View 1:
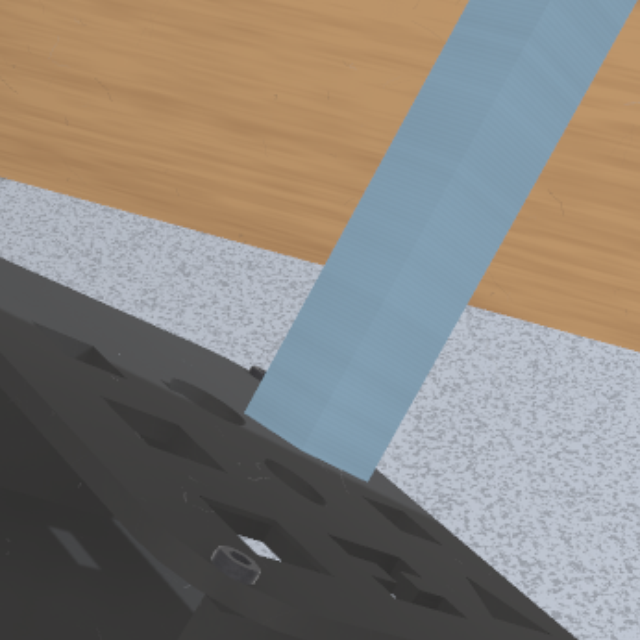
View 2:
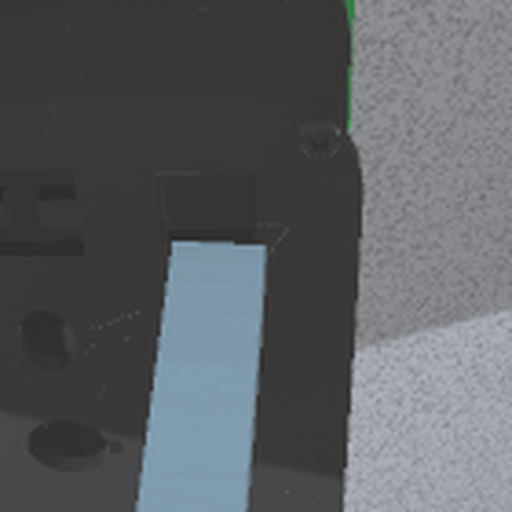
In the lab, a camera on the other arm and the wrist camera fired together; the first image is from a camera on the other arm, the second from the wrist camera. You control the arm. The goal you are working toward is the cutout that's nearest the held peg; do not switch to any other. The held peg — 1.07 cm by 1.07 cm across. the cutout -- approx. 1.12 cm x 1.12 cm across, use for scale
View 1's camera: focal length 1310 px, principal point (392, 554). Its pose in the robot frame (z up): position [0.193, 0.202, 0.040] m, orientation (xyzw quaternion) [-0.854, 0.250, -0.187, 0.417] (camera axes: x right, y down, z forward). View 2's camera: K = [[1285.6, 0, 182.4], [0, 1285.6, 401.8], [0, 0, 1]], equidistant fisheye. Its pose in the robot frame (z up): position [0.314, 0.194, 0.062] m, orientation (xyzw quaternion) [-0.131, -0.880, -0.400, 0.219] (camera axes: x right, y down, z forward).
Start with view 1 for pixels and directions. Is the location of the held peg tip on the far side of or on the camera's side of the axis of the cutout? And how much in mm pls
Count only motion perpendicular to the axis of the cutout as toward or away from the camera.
1.3 mm to the camera's side
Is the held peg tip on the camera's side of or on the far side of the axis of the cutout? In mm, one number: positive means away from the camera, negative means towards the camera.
-1.3
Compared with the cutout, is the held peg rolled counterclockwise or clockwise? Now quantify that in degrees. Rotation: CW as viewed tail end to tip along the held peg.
2° clockwise
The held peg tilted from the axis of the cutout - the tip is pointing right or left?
right
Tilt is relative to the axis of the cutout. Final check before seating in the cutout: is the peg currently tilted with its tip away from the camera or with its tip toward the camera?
It is tilted with its tip 6° toward the camera.
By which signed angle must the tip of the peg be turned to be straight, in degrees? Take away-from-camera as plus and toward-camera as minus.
+6°
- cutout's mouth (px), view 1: (266, 536)
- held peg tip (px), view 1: (306, 447)
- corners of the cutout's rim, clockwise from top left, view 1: (204, 498), (274, 521), (328, 573), (257, 552)
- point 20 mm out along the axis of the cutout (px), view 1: (361, 380)
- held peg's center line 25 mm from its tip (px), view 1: (421, 239)
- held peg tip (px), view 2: (219, 272)
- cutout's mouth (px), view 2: (207, 211)
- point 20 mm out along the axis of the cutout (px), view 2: (200, 328)
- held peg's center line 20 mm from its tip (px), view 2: (204, 414)
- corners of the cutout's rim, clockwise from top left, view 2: (159, 177), (251, 177), (253, 244), (165, 244)
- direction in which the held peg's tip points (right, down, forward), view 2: [0.10, -0.83, 0.55]
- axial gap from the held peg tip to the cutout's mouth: 10.9 mm
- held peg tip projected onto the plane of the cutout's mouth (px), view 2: (222, 211)
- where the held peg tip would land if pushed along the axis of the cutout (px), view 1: (254, 532)
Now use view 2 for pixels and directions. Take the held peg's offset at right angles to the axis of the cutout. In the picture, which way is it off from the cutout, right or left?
right
